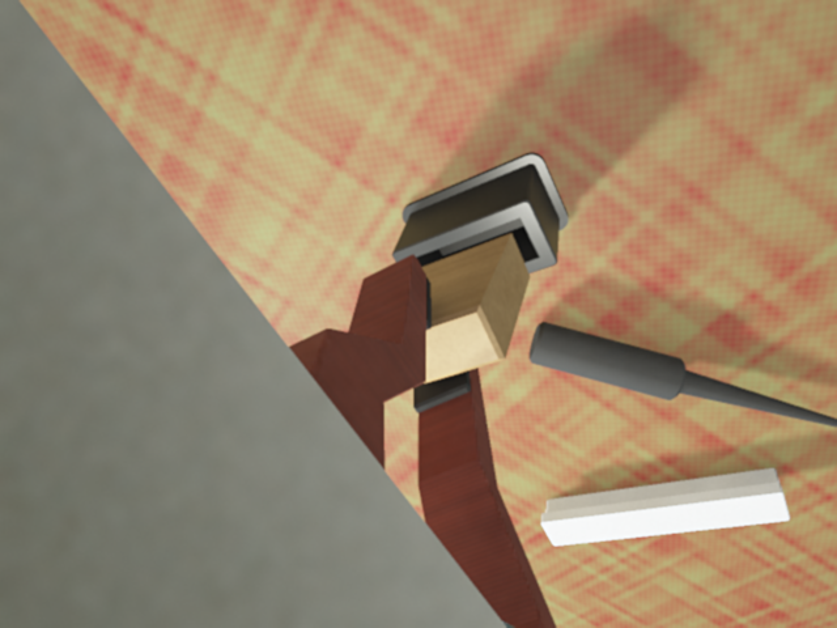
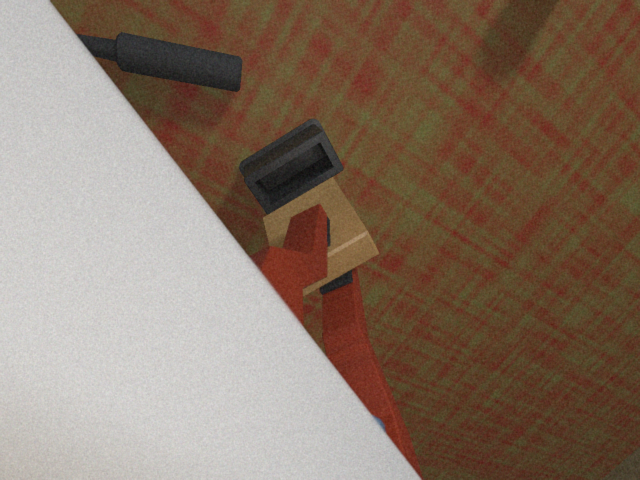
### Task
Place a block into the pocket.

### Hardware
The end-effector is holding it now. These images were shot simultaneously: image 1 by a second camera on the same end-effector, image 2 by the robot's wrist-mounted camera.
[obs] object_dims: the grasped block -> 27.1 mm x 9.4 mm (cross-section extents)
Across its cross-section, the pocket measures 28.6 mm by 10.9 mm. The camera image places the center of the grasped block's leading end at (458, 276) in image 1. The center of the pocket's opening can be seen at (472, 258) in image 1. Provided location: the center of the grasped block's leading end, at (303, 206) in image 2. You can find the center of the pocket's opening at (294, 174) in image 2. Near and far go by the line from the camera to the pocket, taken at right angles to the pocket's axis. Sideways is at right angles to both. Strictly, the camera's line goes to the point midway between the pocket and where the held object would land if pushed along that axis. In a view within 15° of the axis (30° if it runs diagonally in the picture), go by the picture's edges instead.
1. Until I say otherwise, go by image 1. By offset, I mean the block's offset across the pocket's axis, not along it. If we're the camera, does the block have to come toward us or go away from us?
away from us

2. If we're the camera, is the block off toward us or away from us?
toward us

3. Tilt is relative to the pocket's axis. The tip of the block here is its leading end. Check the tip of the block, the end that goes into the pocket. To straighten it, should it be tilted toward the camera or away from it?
Toward the camera

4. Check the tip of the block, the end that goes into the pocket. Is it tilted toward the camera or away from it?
Away from it

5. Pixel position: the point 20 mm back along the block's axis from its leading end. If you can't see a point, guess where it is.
(434, 319)

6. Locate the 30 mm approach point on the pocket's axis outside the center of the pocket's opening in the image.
(451, 339)

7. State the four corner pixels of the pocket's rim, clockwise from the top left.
(408, 260), (520, 217), (539, 257), (429, 295)

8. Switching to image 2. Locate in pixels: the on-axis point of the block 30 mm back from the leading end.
(326, 258)

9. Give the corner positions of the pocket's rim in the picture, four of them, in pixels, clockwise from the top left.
(254, 182), (320, 142), (333, 167), (270, 205)

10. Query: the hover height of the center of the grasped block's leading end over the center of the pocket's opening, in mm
18 mm

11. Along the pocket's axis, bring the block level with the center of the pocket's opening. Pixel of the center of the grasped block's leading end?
(297, 191)

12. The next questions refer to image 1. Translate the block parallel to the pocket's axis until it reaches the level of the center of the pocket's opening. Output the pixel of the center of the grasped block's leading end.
(471, 233)
